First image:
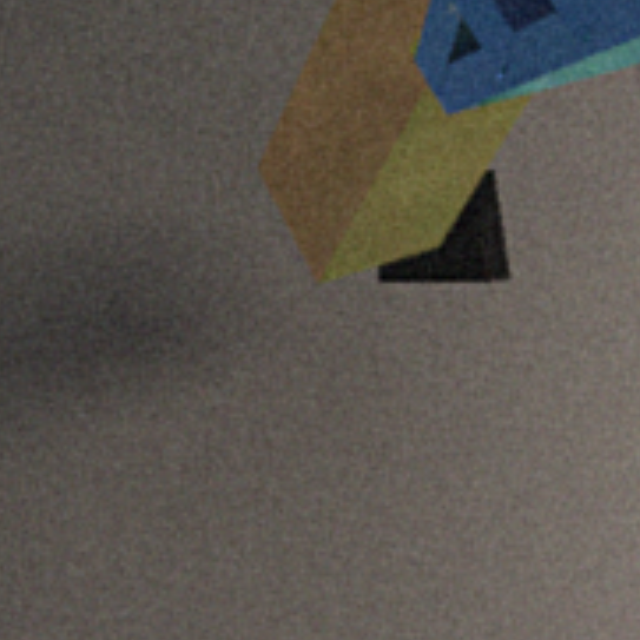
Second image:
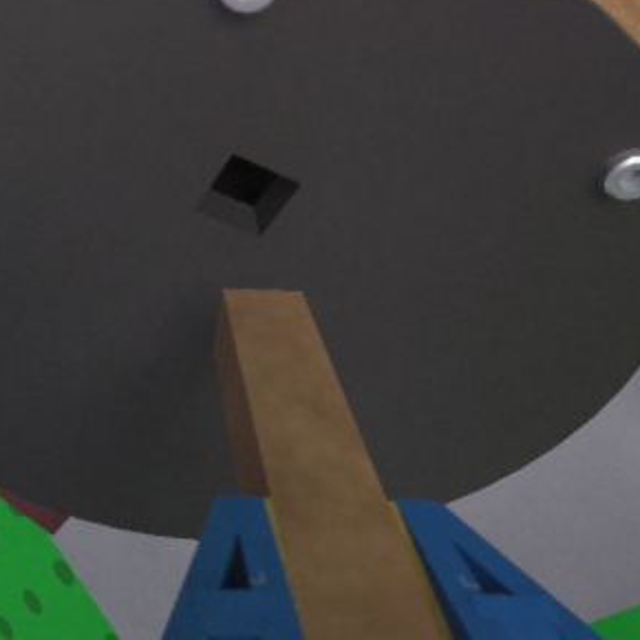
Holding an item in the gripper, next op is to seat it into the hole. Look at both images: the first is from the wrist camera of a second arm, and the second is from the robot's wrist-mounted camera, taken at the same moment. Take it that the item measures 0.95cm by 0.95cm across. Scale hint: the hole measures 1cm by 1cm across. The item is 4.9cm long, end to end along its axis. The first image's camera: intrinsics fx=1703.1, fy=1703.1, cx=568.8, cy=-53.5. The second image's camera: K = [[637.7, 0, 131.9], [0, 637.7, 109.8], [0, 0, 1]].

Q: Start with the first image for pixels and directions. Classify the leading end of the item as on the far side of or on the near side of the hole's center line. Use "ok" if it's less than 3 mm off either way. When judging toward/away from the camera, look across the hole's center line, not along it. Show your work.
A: The first image: tip at (348, 206), hole at (439, 224)
The second image: tip at (256, 321), hole at (246, 197)
Let g be the gap along the axis, d the offset away from the first image's camera, and s the offset to the right in the first image
s ≈ -6.5 mm
In the first image it looks -1.0 mm out along the axis: 0.56 g + 0.83 d + 0.04 s = -1.0
In the second image it looks 14.9 mm out along the axis: 0.62 g - 0.68 d - 0.38 s = 14.9
Solving: g = 11.0 mm, d = -8.3 mm
Answer: Near side
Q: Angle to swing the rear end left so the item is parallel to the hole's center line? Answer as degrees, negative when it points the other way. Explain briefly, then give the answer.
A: Tip at (348, 206)
10 mm back along its center line: (394, 121)
If it were straight, that would be at (373, 121)
The difference has a component of 20.0 px right
At about 15.76 px/mm, that's 20.0 / 15.76 = 1.3 mm
Its rear end leans asin(1.3 / 10) = 7° that way, so its tip points left
Answer: +7
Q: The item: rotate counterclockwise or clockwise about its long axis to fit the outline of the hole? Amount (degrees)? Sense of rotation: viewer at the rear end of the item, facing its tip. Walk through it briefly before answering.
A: Across its tip, its midline runs from (318, 150) to (379, 265)
Matched to the hole, that would run from (343, 149) to (353, 267)
So it's rolled about 23° counterclockwise
Answer: Clockwise, 23°
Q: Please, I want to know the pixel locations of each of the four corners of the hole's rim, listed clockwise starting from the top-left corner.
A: (368, 168), (494, 169), (511, 281), (379, 283)
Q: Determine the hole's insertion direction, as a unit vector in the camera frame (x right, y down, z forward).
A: [-0.25, 0.65, 0.71]
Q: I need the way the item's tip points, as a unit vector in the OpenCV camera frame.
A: [-0.38, 0.65, 0.66]
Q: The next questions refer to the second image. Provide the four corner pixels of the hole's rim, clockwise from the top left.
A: (232, 153), (302, 183), (259, 237), (193, 210)
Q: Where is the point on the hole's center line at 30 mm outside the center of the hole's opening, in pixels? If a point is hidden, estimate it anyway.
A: (288, 411)
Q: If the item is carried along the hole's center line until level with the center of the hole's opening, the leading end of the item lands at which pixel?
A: (246, 259)
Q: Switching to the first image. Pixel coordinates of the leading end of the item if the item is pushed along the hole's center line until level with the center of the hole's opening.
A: (324, 288)
